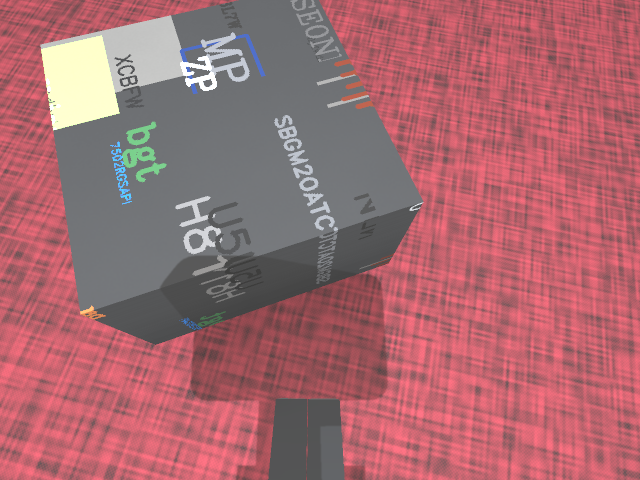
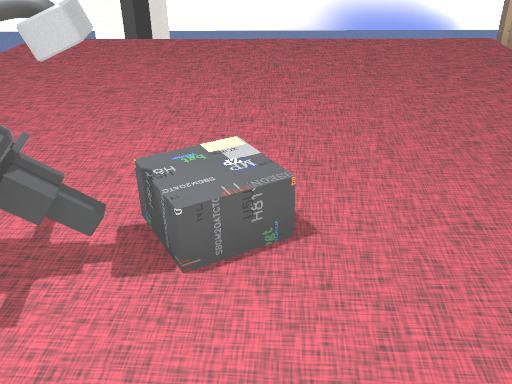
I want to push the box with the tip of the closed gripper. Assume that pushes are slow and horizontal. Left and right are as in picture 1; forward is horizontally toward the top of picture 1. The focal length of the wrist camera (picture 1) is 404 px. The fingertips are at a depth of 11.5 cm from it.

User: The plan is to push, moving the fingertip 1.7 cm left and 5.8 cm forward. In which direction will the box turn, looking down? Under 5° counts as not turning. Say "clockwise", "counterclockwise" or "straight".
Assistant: straight
